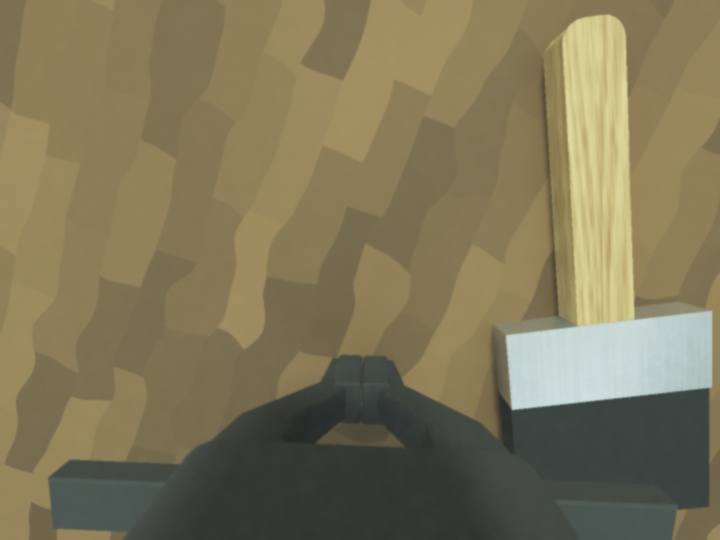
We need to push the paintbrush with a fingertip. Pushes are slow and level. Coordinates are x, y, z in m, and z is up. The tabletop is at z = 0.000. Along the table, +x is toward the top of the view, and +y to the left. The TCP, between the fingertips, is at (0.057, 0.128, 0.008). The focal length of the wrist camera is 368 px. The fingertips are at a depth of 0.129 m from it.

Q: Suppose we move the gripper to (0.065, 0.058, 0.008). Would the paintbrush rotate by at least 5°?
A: No.

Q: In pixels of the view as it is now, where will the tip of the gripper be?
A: (564, 350)

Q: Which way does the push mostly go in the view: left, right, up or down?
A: right

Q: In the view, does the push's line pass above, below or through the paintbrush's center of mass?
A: Through it
